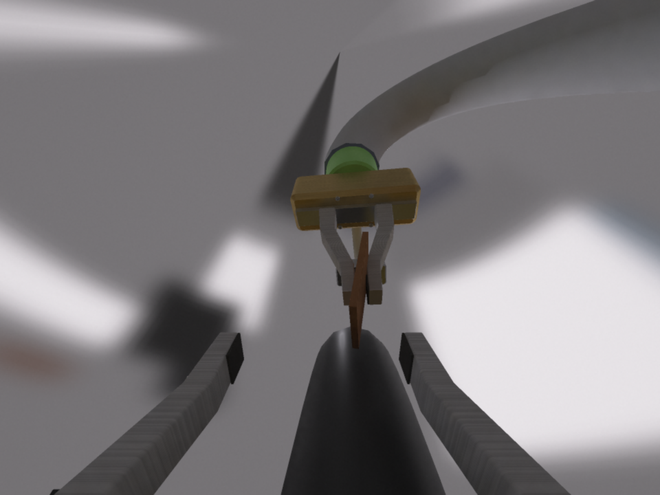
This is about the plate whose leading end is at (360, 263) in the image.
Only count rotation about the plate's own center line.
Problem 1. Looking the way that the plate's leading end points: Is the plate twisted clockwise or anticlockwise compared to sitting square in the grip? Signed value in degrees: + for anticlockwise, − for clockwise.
+10.6

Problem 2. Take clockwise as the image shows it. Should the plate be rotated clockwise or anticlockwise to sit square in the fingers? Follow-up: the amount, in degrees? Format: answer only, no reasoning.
10.6° anticlockwise

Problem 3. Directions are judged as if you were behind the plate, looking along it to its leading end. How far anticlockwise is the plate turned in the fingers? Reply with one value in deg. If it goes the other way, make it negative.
+10.6
